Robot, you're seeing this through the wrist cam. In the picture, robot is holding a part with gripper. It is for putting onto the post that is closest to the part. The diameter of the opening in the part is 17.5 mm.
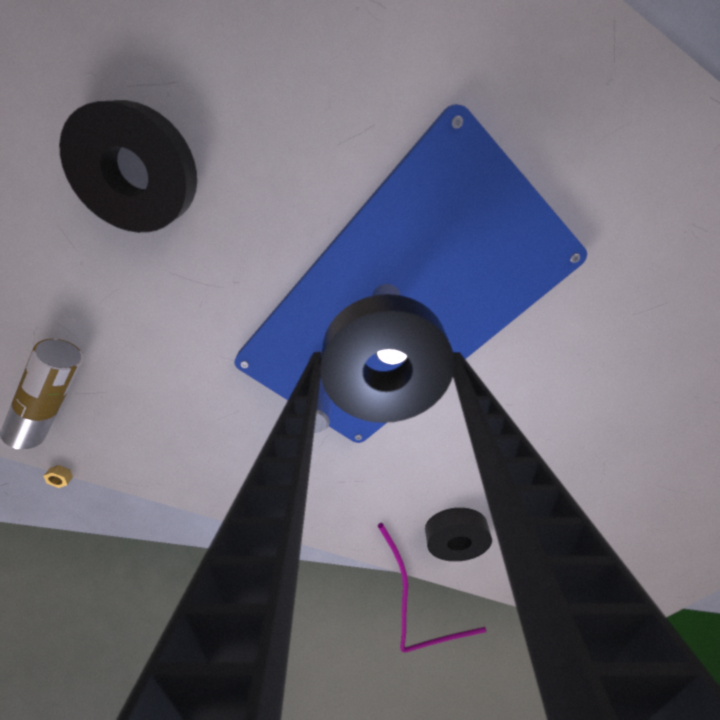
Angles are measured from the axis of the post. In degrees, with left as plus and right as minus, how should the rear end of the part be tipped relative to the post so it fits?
+2°

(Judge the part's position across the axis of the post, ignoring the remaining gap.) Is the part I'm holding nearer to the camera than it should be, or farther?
It's nearer than it should be.

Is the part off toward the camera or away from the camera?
toward the camera

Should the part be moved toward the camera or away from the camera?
away from the camera

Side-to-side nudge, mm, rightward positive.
3.2 mm

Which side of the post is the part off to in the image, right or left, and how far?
Left, 3.2 mm

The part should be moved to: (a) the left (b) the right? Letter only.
b
